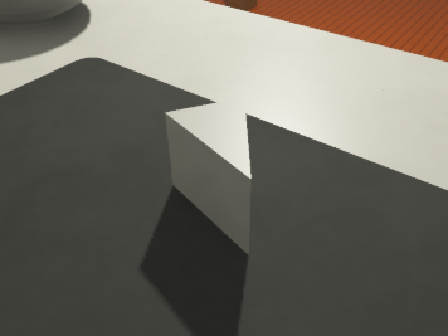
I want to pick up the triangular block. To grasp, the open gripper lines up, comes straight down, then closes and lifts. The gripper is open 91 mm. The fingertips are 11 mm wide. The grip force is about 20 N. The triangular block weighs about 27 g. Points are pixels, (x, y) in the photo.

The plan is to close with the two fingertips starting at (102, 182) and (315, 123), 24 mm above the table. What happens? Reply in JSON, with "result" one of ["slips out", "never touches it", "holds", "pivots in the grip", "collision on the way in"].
{"result": "holds"}
